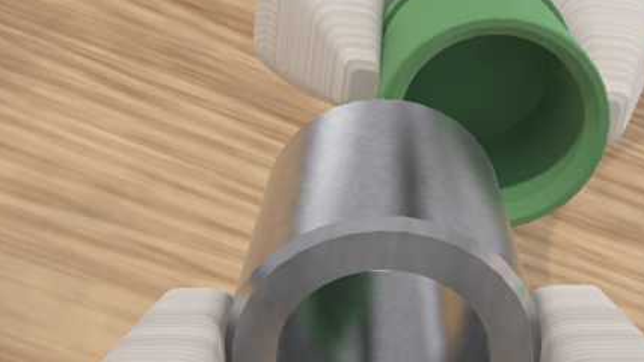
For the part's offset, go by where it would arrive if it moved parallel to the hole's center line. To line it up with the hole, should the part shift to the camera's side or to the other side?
the other side
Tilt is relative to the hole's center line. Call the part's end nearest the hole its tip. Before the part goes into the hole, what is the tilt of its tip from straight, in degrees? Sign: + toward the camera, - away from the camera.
+1.6°
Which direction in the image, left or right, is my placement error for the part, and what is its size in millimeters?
Left, 19 mm
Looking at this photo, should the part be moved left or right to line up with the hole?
It should be moved right.
